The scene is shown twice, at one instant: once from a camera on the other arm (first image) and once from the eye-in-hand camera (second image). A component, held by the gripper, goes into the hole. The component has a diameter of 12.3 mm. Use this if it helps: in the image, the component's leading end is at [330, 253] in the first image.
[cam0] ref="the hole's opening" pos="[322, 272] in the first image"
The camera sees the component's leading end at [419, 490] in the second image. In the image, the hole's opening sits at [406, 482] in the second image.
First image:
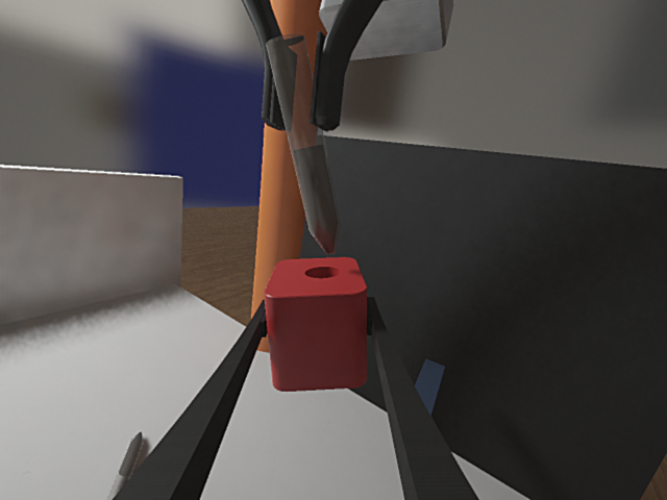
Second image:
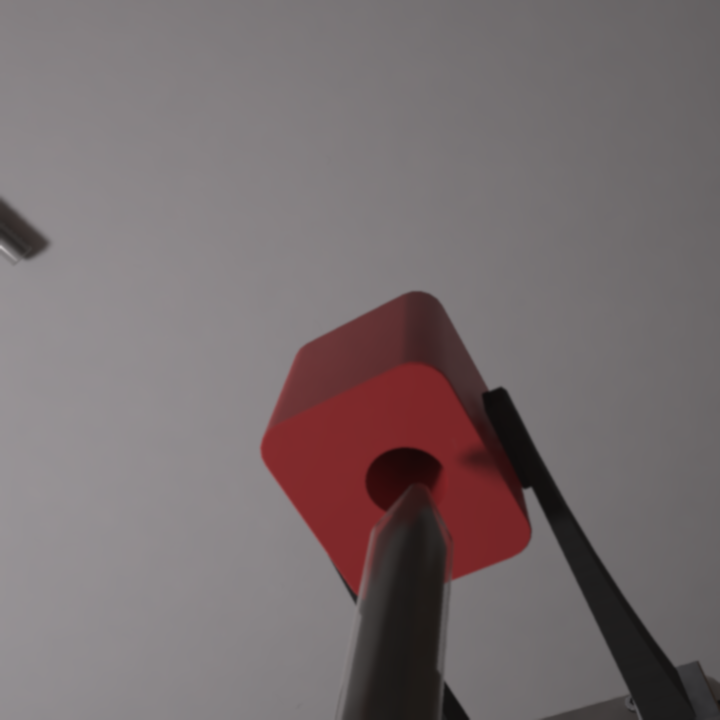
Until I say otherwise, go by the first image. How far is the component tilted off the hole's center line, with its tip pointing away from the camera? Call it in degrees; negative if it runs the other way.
+7
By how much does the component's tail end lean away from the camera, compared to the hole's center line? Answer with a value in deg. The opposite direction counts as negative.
-7
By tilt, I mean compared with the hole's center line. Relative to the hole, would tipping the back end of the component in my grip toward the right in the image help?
Yes
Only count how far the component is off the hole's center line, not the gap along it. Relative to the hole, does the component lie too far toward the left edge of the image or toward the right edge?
It lies too far toward the right edge.
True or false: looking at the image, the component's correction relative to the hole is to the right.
False
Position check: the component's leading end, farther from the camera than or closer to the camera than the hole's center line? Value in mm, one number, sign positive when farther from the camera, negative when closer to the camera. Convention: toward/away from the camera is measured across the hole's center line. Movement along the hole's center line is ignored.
+2
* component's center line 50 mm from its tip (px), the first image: [302, 119]
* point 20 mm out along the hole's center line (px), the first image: [320, 222]
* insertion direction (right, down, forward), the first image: [0.03, 0.97, 0.25]
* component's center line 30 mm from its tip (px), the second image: [396, 657]
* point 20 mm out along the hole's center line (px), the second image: [404, 559]
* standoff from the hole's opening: 7 mm
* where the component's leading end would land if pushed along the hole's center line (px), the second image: [419, 466]
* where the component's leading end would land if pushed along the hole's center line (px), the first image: [331, 270]
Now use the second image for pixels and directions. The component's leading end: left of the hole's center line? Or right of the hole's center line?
right
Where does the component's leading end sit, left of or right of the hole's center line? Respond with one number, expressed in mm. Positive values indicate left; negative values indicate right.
-2
